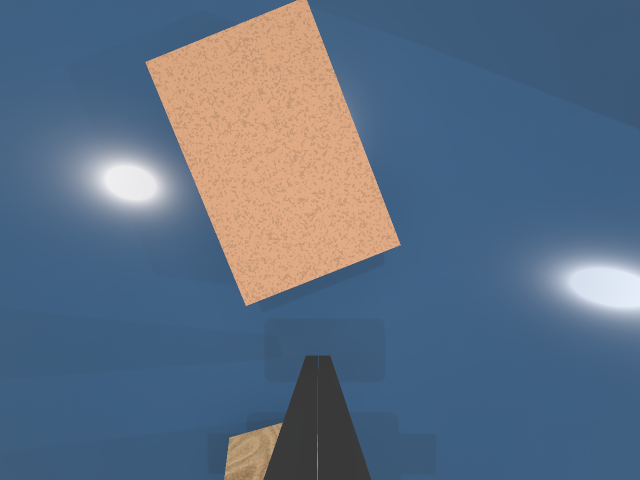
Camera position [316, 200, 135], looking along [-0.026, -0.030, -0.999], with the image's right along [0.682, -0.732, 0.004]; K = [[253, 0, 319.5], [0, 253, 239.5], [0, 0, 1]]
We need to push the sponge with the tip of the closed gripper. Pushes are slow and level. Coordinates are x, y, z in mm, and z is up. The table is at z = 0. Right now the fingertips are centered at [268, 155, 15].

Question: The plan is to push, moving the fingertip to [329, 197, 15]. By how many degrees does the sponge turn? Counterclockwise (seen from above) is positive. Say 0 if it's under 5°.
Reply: 14

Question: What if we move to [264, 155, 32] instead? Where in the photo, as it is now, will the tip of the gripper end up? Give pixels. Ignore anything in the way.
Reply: [310, 394]
